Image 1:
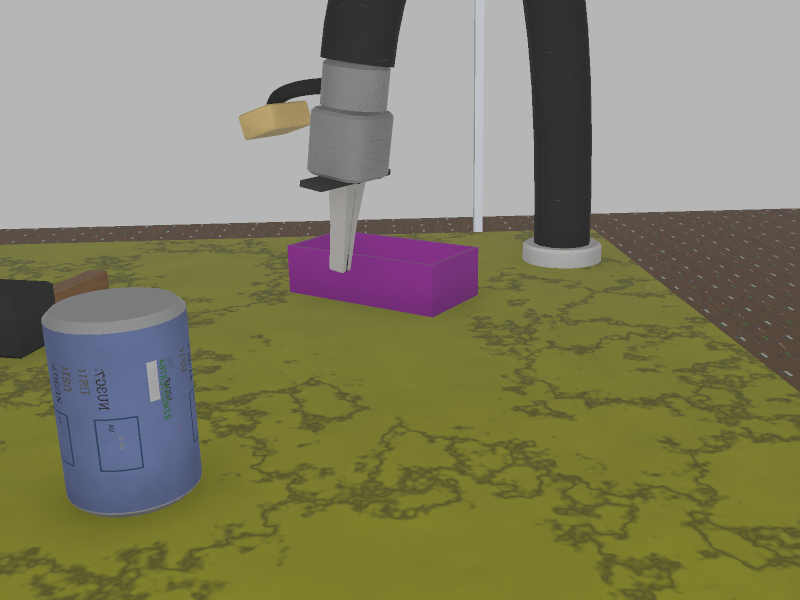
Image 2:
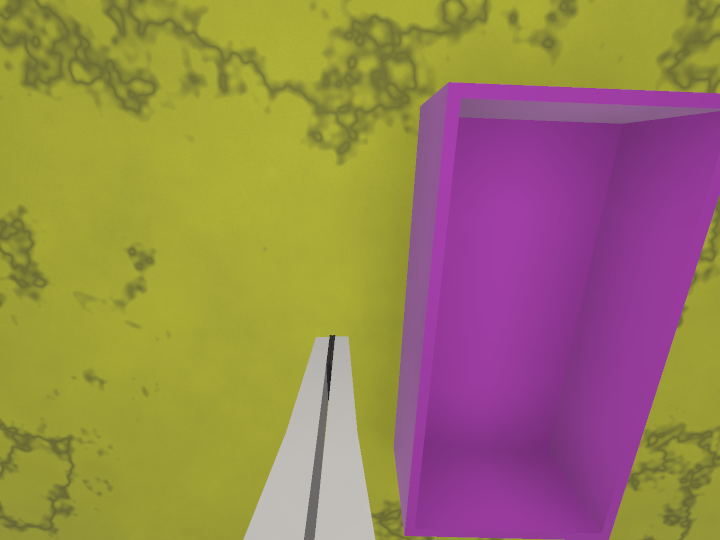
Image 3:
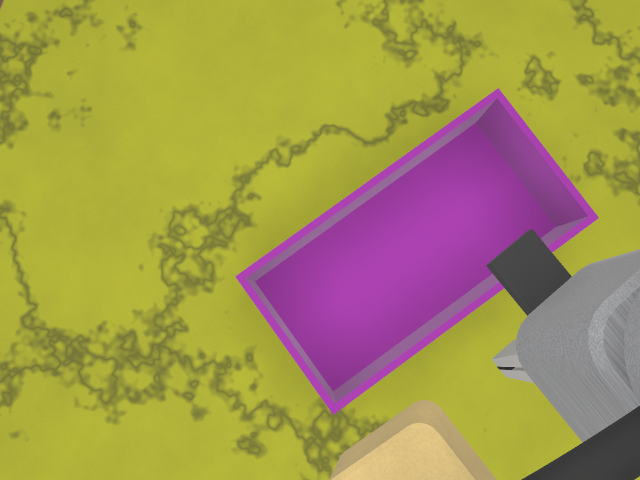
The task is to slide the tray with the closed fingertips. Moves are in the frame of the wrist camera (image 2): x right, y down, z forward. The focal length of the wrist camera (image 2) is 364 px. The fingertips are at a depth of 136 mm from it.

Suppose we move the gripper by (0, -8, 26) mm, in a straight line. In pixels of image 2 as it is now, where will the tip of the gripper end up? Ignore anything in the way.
(337, 320)

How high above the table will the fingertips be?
15 mm

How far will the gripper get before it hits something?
All the way

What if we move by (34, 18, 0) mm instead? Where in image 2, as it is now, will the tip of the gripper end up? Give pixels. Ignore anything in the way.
(425, 400)

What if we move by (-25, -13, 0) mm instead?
(266, 317)

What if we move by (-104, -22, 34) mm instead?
(115, 289)
